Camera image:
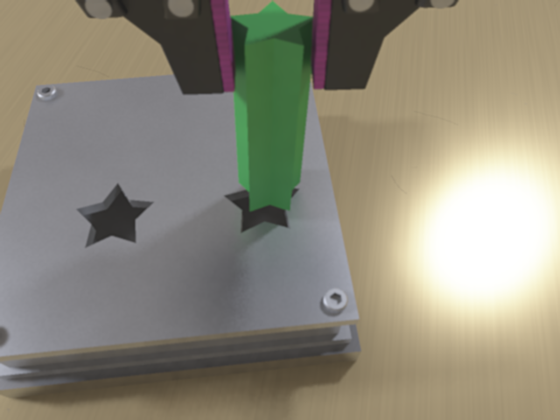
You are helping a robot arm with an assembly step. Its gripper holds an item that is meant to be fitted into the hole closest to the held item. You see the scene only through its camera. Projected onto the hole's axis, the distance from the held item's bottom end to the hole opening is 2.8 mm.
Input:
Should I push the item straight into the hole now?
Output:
Not yet. Swing the item's top 3° to the left and 5° nearer to the camera, pivoting on its lower end. Twist it 4° anticlockwise, as seen from its top. Move the item 2 mm to the left and 2 mm nearer to the camera. Then guide it straight in.
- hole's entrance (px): (262, 202)
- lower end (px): (269, 190)
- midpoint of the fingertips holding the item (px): (273, 77)
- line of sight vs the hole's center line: 34°
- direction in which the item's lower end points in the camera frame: [-0.03, 0.63, 0.78]
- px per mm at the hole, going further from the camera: 2.7
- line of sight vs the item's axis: 40°
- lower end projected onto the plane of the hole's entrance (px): (269, 195)
